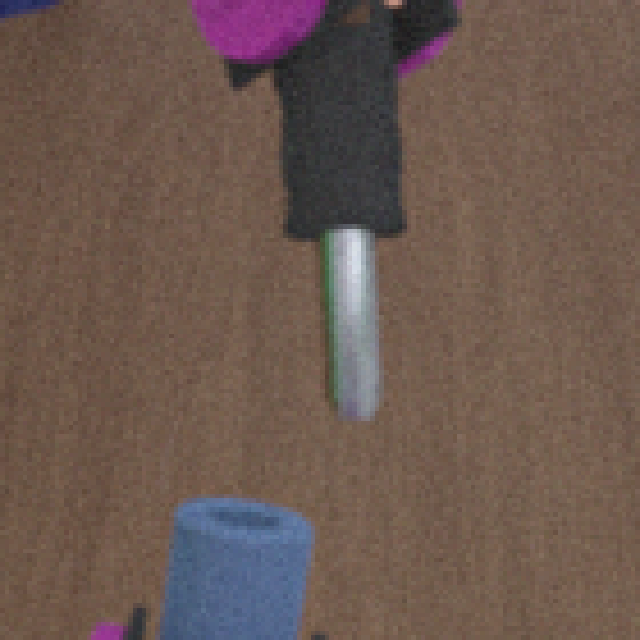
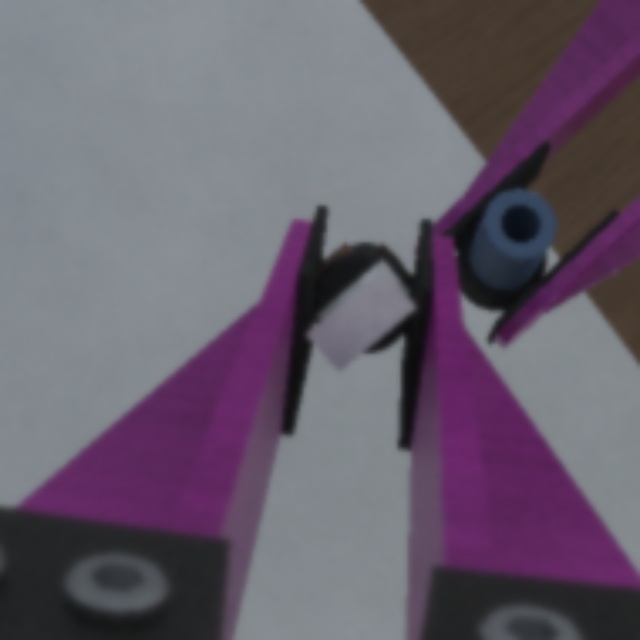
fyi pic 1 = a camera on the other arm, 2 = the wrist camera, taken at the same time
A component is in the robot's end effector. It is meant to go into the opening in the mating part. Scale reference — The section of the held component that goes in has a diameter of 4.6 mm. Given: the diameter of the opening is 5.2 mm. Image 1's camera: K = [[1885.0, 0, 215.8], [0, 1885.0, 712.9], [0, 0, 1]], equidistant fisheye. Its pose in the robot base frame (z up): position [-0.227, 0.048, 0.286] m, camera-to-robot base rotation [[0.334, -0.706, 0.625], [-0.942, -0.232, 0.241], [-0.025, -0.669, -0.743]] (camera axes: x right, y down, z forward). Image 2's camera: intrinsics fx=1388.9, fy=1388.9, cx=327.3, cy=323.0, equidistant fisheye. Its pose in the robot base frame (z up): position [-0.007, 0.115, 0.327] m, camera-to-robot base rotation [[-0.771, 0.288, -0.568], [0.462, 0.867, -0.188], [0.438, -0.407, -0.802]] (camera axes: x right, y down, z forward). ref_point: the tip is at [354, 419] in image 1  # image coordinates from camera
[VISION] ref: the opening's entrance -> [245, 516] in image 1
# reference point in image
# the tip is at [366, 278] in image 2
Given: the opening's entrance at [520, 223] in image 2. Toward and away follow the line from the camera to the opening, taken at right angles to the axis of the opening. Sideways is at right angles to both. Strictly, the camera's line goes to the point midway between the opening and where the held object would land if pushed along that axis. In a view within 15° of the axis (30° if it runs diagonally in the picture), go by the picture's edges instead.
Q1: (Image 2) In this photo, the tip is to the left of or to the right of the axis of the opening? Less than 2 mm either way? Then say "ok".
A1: Left

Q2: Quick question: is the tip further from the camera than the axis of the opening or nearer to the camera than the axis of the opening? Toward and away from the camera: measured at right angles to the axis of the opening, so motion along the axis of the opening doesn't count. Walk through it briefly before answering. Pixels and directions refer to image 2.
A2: Image 2: tip at [366, 278], opening at [520, 223]
Image 1: tip at [354, 419], opening at [245, 516]
Let g be the gap along the axis, d the offset away from image 2's camera, and s the offset to the right in image 2
s ≈ -16.4 mm
In image 2 it looks -15.2 mm out along the axis: 0.33 g + 0.94 d + 0.13 s = -15.2
In image 1 it looks 9.0 mm out along the axis: 0.97 g - 0.23 d - 0.12 s = 9.0
Solving: g = 3.6 mm, d = -15.2 mm
Final answer: Nearer

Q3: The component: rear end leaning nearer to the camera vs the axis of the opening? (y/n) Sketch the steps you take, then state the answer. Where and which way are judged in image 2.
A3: Tip at [366, 278]
50 mm back along its center line: [362, 310]
If it were straight, that would be at [389, 142]
The difference has a component of 159.5 px nearer to the camera
At about 10.45 px/mm, that's 159.5 / 10.45 = 15.3 mm
Its rear end leans asin(15.3 / 50) = 18° that way, so its tip points further from the camera
Final answer: Yes

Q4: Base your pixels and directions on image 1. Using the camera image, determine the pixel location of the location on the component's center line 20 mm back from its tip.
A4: [342, 175]

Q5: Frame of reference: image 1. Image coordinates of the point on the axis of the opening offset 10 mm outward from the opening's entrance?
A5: [266, 377]

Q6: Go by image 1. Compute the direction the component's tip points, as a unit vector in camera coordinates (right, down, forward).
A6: [0.05, 0.99, 0.11]

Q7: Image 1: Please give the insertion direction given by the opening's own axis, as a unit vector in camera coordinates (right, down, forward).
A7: [-0.14, 0.92, 0.35]

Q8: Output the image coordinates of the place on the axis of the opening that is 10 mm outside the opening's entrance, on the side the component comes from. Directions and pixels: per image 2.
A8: [532, 200]

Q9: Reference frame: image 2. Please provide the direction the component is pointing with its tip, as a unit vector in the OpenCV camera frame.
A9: [0.03, -0.09, 1.00]

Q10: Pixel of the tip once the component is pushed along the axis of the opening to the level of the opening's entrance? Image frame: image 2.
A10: [365, 286]

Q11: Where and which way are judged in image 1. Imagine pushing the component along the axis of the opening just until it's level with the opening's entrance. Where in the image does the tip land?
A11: [347, 464]

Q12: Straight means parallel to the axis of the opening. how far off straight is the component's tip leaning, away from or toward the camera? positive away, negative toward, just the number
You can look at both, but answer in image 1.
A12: -14°

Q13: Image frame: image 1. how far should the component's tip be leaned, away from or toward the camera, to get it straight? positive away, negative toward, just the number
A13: +14°
